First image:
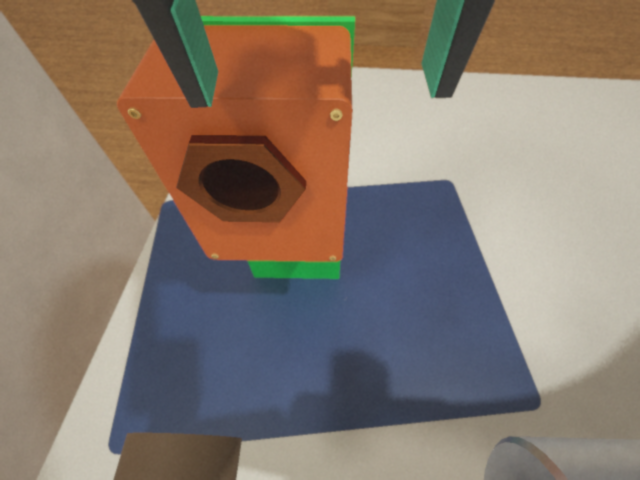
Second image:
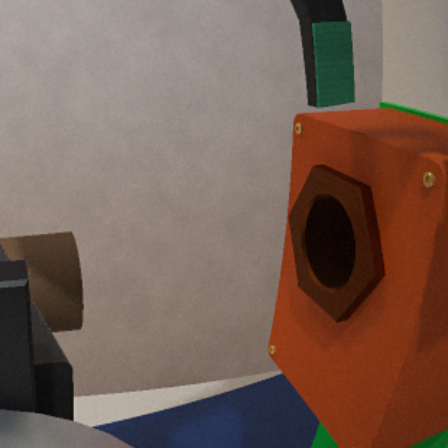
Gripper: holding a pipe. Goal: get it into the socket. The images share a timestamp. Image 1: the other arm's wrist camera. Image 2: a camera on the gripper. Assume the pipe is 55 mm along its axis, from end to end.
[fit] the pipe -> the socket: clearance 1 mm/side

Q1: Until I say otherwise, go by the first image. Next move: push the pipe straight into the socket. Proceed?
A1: Yes. It's lined up and straight, so guide it straight in.
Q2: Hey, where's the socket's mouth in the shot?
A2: (240, 189)
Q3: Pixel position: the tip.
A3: (187, 436)
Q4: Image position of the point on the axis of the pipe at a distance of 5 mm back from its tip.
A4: (182, 458)
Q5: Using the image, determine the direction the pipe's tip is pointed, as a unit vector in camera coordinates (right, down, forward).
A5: [0.03, -0.84, 0.55]
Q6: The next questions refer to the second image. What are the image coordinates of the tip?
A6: (75, 280)
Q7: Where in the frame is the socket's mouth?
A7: (326, 243)
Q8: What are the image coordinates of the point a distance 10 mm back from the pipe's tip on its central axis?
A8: (41, 284)
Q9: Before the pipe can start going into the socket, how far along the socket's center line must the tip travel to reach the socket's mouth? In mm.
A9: 87 mm
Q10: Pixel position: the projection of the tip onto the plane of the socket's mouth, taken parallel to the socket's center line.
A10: (325, 243)
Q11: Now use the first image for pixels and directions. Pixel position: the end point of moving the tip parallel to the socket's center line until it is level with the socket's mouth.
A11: (240, 189)
